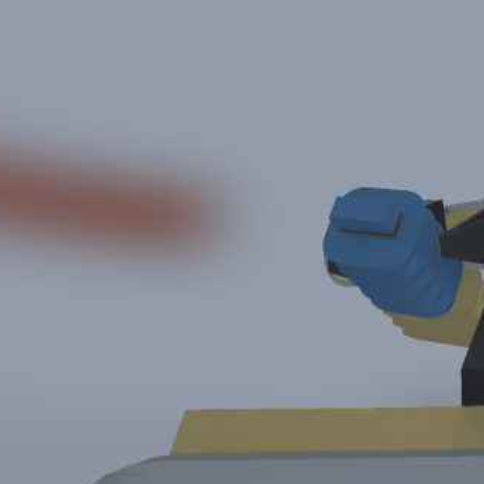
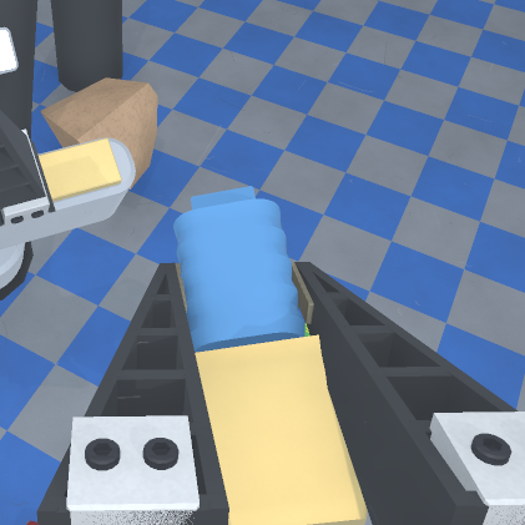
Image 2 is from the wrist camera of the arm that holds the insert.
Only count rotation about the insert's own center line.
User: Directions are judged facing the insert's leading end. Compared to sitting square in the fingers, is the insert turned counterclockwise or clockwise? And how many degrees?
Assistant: clockwise, 13.1°

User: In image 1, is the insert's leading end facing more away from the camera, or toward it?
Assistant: toward

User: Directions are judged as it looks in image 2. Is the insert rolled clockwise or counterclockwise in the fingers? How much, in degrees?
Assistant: counterclockwise, 13.1°
